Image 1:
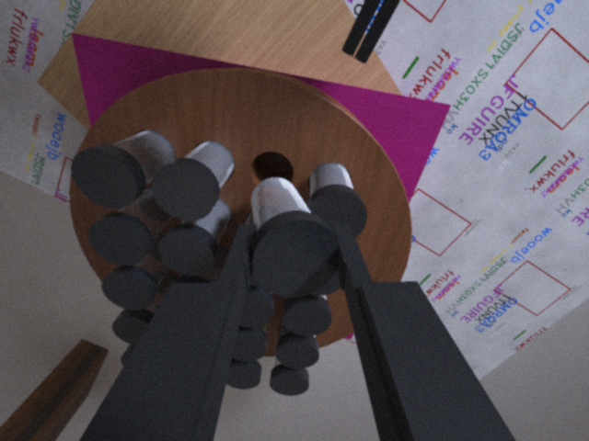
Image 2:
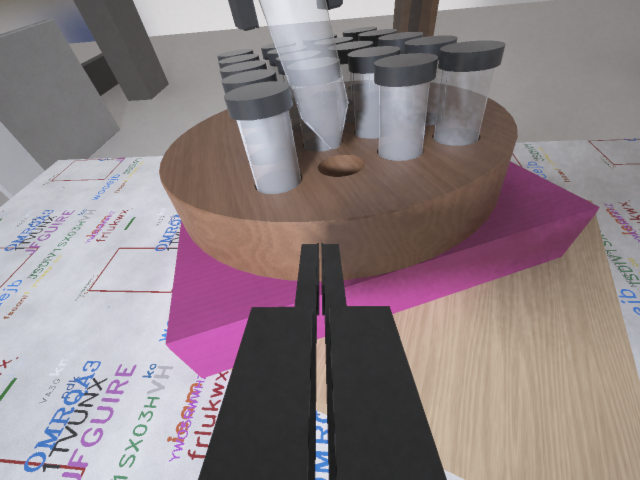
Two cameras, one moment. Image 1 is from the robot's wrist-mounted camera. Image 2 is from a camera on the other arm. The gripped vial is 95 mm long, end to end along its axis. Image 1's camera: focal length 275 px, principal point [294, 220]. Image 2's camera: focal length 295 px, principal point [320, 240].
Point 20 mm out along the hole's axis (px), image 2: [338, 135]
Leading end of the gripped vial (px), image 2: [334, 145]
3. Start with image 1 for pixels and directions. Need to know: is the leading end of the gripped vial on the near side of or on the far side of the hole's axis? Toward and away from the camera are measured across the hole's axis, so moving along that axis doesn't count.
Far side
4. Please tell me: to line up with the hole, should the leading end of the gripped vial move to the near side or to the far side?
Near side
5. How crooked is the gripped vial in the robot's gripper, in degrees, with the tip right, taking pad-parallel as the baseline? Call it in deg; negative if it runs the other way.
-11
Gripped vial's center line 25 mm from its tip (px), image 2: [324, 109]
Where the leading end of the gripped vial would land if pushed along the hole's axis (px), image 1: [272, 182]
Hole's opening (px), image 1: [271, 172]
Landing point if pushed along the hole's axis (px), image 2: [336, 161]
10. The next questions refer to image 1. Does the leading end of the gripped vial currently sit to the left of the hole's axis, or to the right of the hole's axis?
Right
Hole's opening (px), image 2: [341, 165]
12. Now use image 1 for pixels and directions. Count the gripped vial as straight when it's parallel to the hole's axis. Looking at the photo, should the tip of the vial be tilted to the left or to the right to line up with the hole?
To the right.
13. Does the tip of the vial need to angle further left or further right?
Further right
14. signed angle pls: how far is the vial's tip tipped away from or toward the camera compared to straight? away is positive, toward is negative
+10°
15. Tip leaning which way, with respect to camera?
Away from the camera.
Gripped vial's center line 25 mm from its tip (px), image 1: [274, 200]
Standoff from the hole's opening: 0.0110 m
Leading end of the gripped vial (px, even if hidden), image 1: [270, 188]
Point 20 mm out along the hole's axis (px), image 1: [268, 183]
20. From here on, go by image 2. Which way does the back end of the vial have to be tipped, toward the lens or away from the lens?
Away from the lens
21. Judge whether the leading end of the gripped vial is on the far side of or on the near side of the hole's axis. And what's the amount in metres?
0.0065 m to the far side
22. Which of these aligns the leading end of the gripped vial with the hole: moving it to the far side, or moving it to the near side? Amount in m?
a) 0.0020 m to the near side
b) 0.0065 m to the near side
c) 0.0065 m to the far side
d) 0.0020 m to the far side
b
